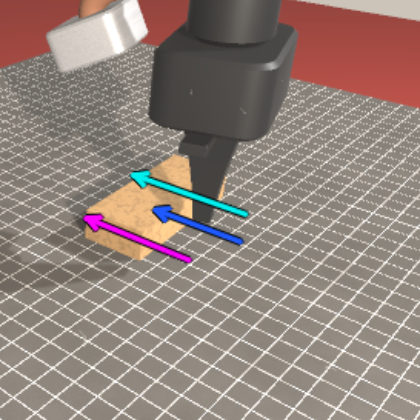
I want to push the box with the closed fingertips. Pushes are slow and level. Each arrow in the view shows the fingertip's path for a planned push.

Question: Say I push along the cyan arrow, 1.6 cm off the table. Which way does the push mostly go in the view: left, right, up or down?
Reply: left

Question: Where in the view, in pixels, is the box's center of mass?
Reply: (158, 203)

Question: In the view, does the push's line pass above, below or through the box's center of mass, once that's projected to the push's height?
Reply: Above it

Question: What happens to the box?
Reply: It slides, and turns counterclockwise by about 50° (seen from above).
